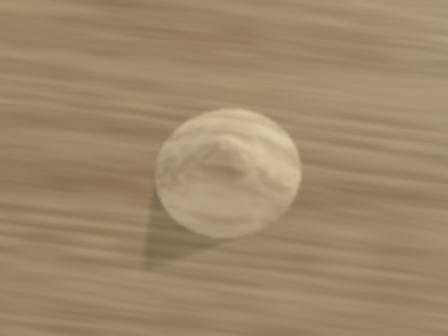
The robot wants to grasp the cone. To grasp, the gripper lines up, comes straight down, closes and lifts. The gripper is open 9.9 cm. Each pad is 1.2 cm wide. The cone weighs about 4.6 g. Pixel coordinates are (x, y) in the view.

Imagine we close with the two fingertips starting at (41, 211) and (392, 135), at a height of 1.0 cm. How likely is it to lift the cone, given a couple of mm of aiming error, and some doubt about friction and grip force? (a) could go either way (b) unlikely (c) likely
b
